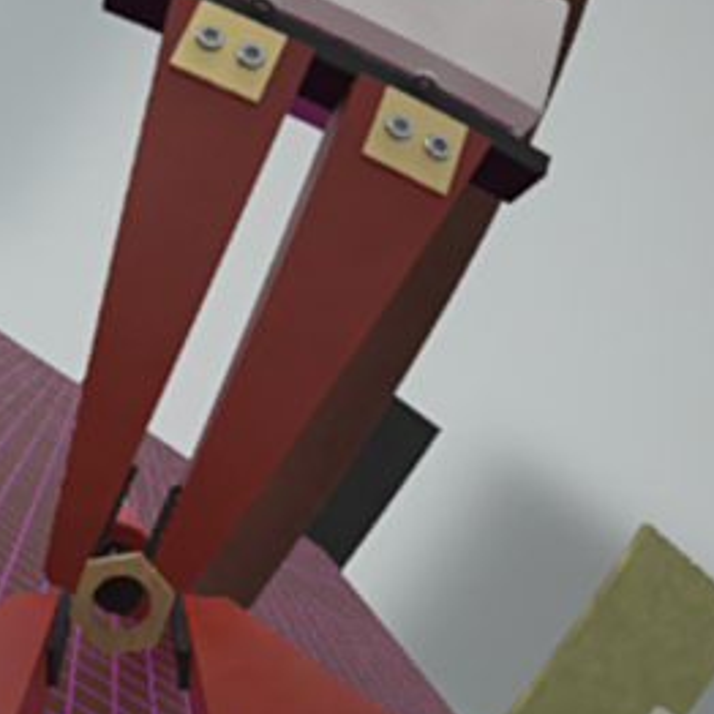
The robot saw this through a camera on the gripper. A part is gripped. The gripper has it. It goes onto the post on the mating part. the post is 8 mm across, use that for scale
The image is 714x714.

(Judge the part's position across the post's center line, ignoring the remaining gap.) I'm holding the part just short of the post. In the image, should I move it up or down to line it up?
up
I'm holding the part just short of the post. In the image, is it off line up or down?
down
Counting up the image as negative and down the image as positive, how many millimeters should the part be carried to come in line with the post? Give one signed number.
-1.4 mm
